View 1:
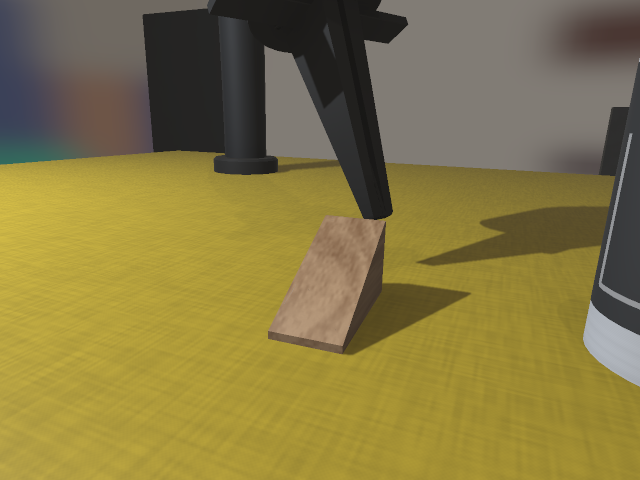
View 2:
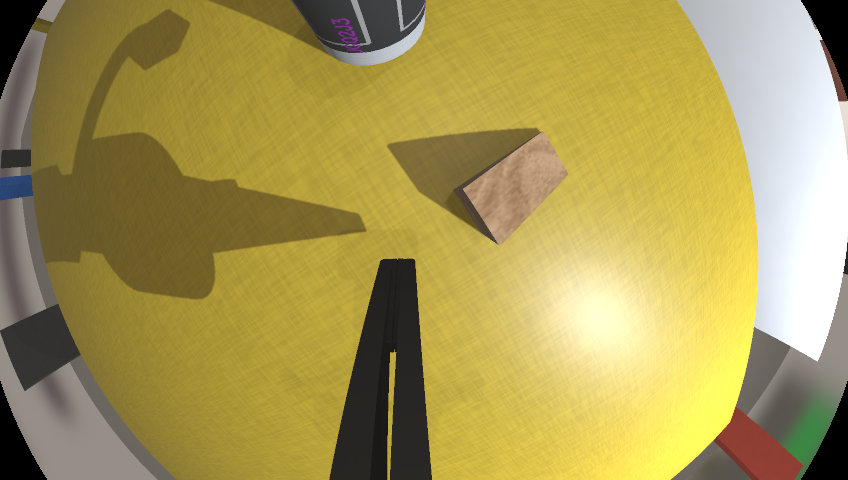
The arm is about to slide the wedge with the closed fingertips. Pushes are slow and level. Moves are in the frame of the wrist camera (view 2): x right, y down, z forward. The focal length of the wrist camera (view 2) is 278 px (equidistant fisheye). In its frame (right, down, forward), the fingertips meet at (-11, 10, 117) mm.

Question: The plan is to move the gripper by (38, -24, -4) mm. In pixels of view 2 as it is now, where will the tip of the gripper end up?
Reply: (490, 205)

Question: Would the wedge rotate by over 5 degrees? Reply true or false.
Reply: false

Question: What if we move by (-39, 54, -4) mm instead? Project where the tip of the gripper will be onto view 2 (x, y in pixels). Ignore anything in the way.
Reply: (318, 377)

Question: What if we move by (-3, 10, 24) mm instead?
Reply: (396, 278)

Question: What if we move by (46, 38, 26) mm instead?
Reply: (488, 328)

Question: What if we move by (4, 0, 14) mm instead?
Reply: (410, 261)

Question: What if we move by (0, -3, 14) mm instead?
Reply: (401, 254)

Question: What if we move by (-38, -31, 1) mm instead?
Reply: (315, 192)
